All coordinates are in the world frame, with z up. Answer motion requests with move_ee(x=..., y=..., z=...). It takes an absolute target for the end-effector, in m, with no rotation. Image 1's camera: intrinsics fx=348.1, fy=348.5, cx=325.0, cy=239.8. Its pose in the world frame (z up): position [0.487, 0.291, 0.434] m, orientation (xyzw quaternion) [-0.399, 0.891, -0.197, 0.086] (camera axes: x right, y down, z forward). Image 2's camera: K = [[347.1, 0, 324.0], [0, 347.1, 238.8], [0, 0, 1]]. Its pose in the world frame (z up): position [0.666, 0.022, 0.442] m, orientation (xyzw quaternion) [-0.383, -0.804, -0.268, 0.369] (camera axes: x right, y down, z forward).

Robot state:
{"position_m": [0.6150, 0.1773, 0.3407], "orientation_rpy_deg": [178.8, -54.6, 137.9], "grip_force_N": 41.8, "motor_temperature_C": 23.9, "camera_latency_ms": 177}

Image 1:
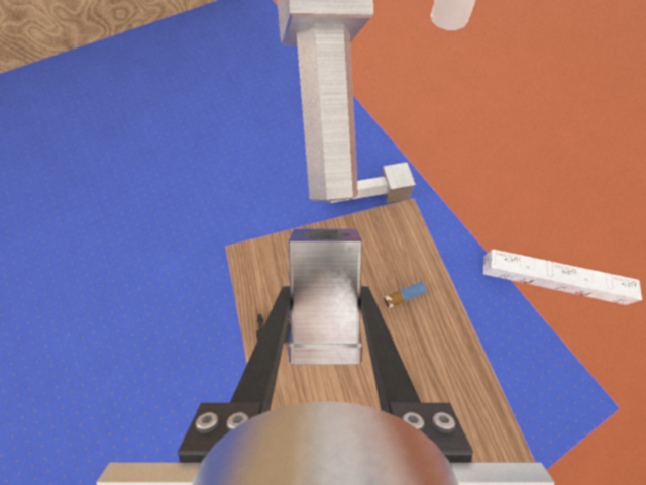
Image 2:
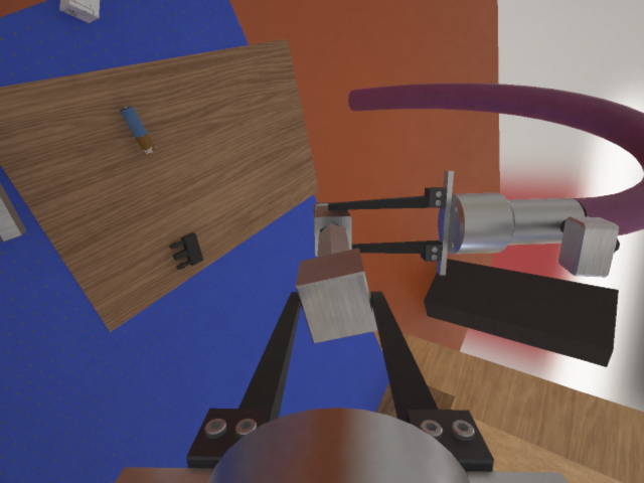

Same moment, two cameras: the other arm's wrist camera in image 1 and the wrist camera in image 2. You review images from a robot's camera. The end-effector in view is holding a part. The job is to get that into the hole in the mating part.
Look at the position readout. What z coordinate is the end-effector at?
0.3407 m
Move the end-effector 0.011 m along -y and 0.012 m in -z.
move_ee(x=0.6150, y=0.1663, z=0.3287)
